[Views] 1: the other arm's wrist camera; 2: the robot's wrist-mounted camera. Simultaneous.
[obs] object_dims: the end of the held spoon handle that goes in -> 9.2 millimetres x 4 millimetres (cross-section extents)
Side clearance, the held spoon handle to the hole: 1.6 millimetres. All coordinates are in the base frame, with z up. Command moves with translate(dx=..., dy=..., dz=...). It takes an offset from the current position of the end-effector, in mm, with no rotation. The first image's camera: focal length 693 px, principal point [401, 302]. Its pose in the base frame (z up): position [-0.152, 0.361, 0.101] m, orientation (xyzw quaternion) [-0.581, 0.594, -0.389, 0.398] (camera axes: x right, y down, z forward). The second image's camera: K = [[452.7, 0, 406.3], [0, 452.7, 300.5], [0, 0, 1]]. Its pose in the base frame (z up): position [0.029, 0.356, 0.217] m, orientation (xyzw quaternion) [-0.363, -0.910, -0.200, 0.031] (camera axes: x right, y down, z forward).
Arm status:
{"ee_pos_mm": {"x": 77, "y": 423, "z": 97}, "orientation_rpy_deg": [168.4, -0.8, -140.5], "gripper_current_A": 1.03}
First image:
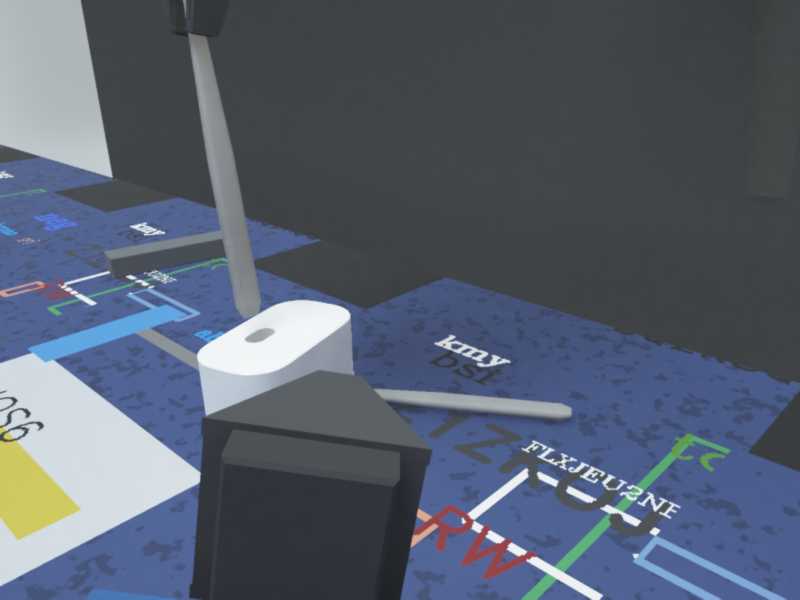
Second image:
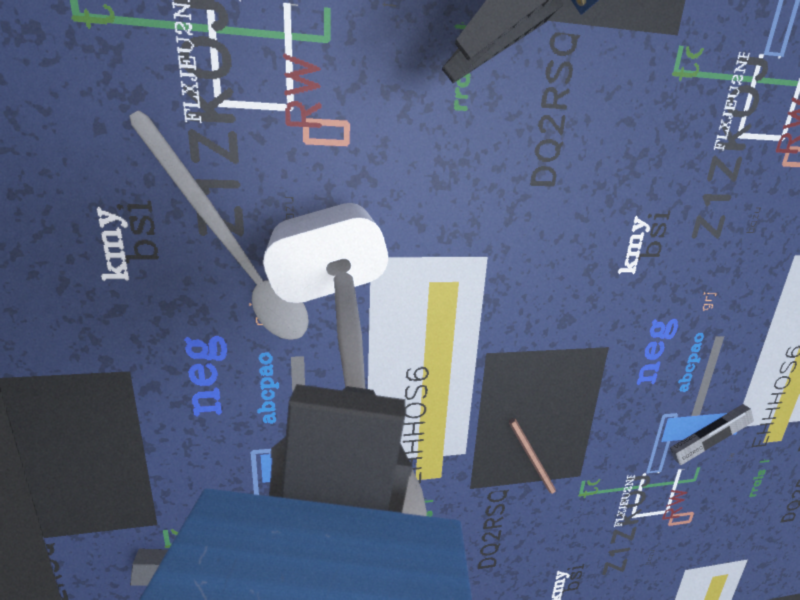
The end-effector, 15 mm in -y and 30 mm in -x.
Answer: translate(dx=-30, dy=-15, dz=0)
